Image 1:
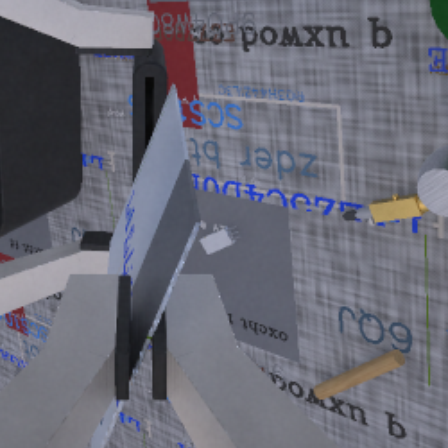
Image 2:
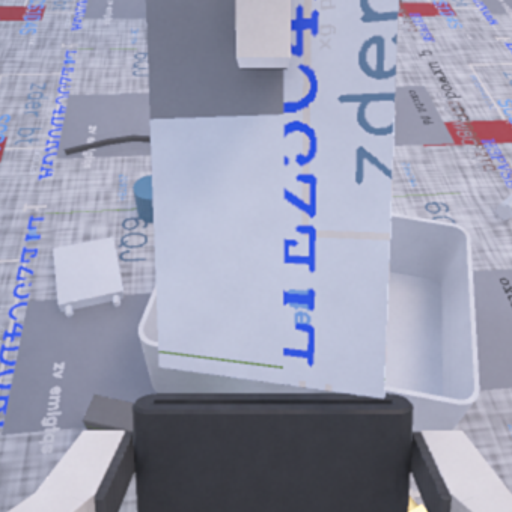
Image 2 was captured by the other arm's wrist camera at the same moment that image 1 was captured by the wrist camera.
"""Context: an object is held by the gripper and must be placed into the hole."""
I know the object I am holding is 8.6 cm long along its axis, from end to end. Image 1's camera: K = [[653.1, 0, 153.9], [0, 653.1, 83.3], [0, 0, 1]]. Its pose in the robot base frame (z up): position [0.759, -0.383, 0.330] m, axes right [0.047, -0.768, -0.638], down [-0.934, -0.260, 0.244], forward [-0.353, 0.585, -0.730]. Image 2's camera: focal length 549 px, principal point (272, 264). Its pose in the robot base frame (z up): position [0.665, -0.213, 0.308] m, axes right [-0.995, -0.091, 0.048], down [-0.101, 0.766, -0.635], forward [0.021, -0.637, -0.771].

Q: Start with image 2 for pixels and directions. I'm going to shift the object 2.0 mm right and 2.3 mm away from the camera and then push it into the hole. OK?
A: No. Turn the object 20 deg counterclockwise, as seen from its back end. Then make that move, and guide it straight in.

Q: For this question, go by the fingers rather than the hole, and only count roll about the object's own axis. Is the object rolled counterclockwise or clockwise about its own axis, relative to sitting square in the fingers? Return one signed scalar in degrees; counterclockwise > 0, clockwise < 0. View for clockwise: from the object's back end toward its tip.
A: -20
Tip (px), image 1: (141, 165)
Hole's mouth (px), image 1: (149, 164)
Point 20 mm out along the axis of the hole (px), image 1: (149, 191)
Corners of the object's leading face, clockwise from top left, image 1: (170, 87), (173, 88), (114, 238), (111, 237)
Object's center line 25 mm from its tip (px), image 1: (141, 202)
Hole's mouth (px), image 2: (272, 401)
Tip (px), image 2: (263, 381)
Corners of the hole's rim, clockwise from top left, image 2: (154, 399), (391, 399), (393, 403), (151, 403)
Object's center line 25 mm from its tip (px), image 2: (263, 272)
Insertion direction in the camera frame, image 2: [0.00, 0.99, 0.17]
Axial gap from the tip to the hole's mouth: 5.8 mm
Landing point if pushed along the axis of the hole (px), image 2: (264, 405)
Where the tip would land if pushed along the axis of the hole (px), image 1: (141, 158)
